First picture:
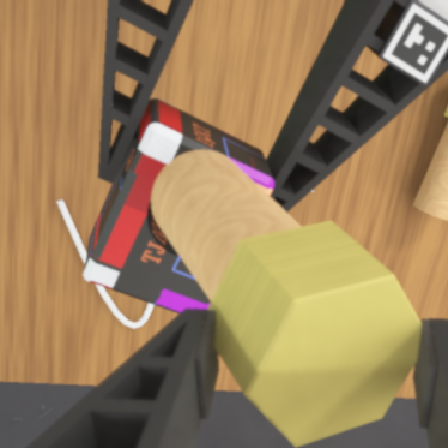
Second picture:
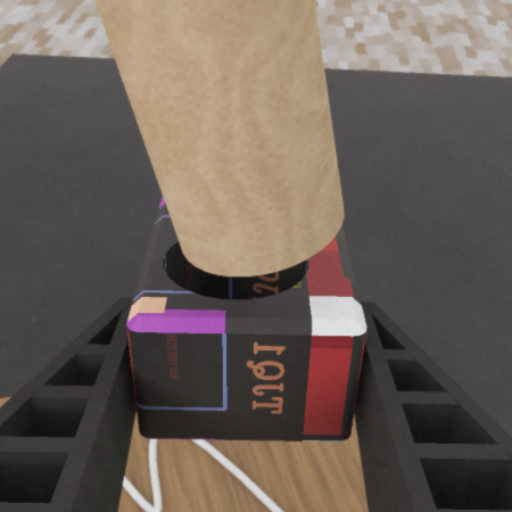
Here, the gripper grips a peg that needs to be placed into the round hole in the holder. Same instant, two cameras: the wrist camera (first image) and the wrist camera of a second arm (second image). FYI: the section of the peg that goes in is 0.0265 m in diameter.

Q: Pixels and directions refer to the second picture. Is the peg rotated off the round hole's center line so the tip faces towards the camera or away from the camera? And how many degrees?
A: 7° away
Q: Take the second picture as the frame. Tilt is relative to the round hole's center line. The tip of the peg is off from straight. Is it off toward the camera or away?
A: away
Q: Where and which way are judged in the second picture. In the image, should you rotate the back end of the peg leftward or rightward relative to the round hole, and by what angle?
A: Rightward, 13°
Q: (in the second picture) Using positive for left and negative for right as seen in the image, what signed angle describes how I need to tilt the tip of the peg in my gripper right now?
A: 13°
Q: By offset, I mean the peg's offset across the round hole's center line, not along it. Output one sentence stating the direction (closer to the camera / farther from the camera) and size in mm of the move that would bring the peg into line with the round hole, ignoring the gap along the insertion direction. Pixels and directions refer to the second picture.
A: Move it 11.3 mm farther from the camera.
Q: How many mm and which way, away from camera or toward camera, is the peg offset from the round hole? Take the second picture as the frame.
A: 11.3 mm toward the camera.
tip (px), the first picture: (199, 198)
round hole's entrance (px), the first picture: (193, 218)
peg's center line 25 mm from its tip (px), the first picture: (232, 236)
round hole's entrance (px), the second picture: (236, 260)
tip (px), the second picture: (260, 223)
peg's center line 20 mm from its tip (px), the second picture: (231, 104)
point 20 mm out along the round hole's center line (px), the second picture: (236, 155)
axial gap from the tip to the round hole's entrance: 13.2 mm
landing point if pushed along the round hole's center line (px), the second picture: (258, 293)
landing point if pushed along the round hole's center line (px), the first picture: (197, 179)
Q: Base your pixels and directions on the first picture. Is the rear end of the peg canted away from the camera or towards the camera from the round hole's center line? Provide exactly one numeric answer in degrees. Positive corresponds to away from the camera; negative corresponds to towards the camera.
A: 1
